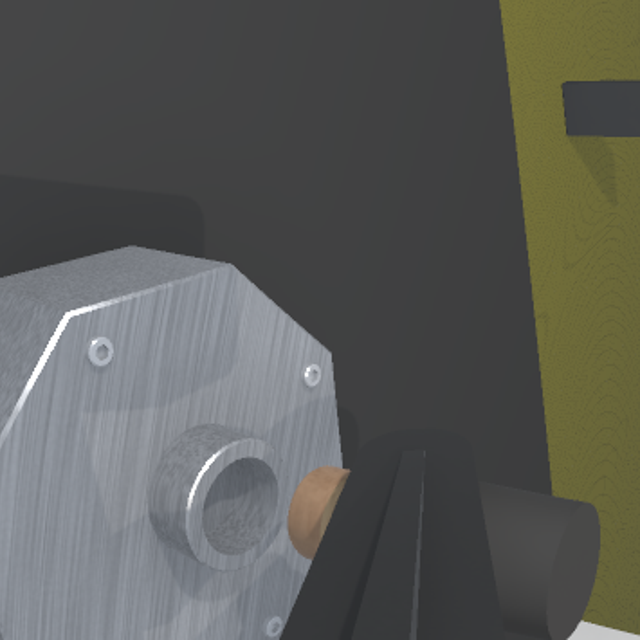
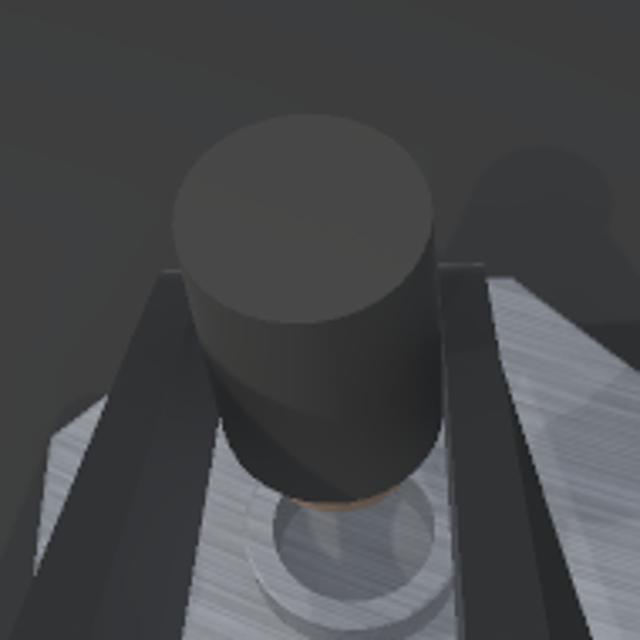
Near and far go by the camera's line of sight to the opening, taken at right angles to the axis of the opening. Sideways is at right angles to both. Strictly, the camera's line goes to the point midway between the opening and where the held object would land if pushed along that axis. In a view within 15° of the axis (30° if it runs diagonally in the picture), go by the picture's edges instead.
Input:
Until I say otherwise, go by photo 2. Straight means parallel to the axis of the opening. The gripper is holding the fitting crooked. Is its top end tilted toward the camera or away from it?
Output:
away

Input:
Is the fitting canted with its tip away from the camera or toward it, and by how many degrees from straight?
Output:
Tip toward the camera, 4°

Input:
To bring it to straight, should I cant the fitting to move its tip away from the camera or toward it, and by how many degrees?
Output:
Tip away from the camera, 4°

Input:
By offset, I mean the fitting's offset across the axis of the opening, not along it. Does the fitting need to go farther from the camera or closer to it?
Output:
Closer to the camera, by 5 mm.

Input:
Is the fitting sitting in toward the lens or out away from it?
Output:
out

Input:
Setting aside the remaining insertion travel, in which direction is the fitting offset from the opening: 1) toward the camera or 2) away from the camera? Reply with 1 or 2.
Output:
2
